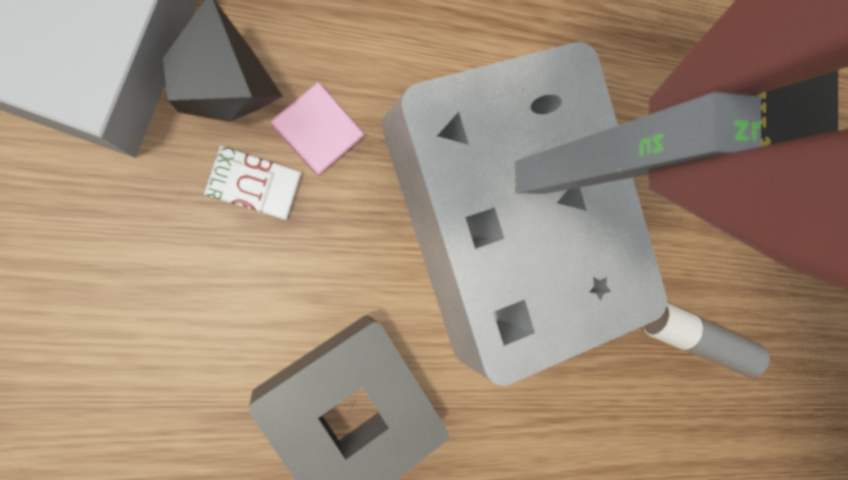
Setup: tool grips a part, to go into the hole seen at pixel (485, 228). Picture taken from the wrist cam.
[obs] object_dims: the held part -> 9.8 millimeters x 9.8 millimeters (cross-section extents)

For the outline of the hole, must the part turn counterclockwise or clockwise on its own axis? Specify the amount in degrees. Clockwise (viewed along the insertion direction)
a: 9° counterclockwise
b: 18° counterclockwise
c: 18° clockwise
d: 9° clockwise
b
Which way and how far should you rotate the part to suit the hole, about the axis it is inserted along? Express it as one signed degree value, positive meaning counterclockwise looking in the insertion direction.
+18°
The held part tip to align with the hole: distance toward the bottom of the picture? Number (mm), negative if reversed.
+12.6
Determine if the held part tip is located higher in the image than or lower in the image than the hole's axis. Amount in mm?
12.6 mm higher
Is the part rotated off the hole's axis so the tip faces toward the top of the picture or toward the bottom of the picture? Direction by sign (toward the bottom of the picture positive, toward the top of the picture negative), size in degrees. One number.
0
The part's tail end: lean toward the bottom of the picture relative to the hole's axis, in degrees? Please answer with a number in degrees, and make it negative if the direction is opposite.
0
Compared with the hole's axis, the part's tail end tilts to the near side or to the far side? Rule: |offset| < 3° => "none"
none
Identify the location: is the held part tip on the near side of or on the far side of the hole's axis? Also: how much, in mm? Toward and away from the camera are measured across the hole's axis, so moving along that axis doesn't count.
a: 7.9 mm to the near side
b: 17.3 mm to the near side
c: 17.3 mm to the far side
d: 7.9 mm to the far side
c
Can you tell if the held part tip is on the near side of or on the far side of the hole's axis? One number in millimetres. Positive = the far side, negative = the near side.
+17.3
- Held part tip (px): (529,177)
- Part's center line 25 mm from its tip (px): (573,166)
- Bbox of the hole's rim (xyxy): [464, 207, 504, 249]
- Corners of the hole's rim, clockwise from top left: (464,217), (494,207), (504,238), (475,249)
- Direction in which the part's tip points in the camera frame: [-0.27, 0.01, 0.96]
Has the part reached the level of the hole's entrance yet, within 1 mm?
Yes
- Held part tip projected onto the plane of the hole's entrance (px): (529,177)
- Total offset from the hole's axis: 21.4 mm
